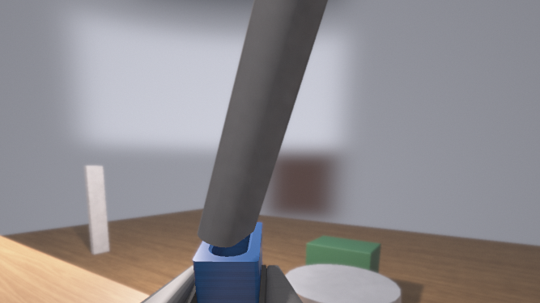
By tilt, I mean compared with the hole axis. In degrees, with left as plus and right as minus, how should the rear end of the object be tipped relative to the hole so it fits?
+17°
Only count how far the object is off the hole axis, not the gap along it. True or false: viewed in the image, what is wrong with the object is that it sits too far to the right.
False
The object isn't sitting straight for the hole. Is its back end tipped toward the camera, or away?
Toward
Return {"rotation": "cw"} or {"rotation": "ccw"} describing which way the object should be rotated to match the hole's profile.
{"rotation": "ccw"}
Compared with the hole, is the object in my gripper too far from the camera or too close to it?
It's too close to the camera.
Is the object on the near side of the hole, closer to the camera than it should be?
Yes
